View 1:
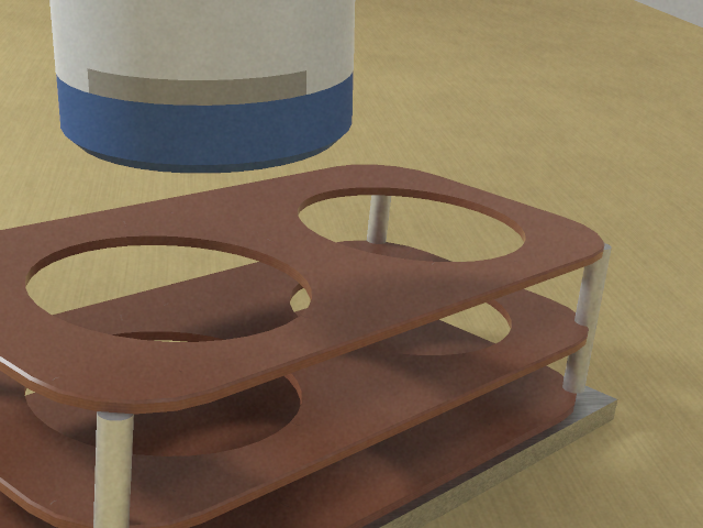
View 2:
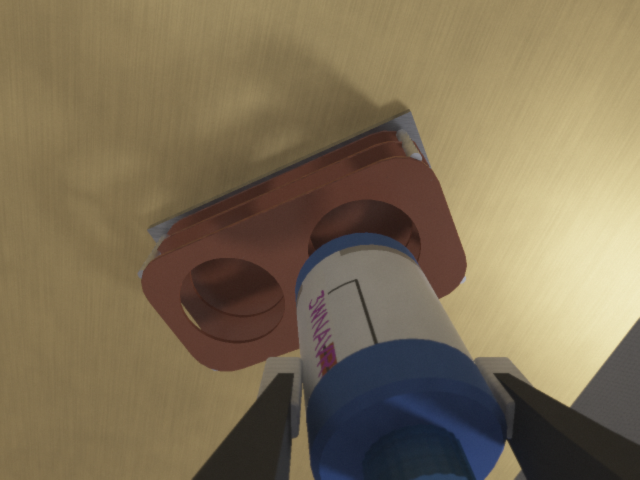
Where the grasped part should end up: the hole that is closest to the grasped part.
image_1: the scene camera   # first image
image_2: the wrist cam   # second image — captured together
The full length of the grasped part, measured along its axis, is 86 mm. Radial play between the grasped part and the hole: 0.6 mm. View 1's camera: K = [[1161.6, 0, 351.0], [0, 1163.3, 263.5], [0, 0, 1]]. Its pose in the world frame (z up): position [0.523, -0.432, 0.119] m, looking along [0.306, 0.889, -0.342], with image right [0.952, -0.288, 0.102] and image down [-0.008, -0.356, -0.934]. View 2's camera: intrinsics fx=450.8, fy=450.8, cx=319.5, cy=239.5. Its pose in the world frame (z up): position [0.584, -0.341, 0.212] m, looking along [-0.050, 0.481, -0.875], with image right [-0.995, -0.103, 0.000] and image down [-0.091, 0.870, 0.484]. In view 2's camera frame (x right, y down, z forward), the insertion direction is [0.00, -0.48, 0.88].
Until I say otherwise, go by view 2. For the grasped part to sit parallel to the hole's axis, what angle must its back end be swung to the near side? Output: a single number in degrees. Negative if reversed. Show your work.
If it were straight, the grasped part would be seen about 35° from end-on
It's seen about 35° from end-on
Its back end leans 35 - 35 = 0°
Final answer: 0

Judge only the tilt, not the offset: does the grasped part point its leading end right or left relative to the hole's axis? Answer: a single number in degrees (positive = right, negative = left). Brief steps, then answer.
Leading end at [357, 286]
50 mm back along its center line: [388, 384]
If it were straight, that would be at [370, 388]
The difference has a component of 18.1 px right
At about 3.57 px/mm, that's 18.1 / 3.57 = 5.1 mm
Its back end leans asin(5.1 / 50) = 6° that way, so its leading end points left
Final answer: -6

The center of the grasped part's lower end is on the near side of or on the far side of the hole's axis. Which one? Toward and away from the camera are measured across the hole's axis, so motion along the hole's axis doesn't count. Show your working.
View 2: leading end at [357, 286], hole at [364, 251]
View 1: leading end at [208, 130], hole at [171, 283]
Let g be the gap along the axis, d the offset away from view 2's camera, and s the offset to the right in view 2
s ≈ -4.6 mm
In view 2 it looks 12.8 mm out along the axis: 0.51 g + 0.86 d + 0.02 s = 12.8
In view 1 it looks 25.7 mm out along the axis: 0.93 g + 0.33 d - 0.16 s = 25.7
Solving: g = 27.3 mm, d = -1.2 mm
Final answer: Near side

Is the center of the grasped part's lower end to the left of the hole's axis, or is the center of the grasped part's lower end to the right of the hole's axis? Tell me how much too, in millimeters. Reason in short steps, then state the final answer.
Leading end at [357, 286], hole at [364, 251]
Gap along the axis ≈ 27.3 mm
Pushed straight in, it lands at [353, 250]
Its miss has a component of 10.8 px left
Scale that way ≈ 2.32 px/mm
Offset = 10.8 / 2.32 = 4.7 mm
Final answer: Left, 4.7 mm

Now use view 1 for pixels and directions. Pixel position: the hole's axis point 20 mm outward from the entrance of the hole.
[177, 172]

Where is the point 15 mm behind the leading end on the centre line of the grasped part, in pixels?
[205, 40]

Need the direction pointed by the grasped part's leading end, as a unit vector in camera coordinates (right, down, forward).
[-0.02, 0.92, 0.40]

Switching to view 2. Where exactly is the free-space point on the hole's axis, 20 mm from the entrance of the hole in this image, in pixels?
[368, 277]

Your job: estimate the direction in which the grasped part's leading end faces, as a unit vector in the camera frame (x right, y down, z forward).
[-0.10, -0.46, 0.88]

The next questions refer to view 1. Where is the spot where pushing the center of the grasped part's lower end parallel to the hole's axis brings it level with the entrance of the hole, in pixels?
[199, 282]
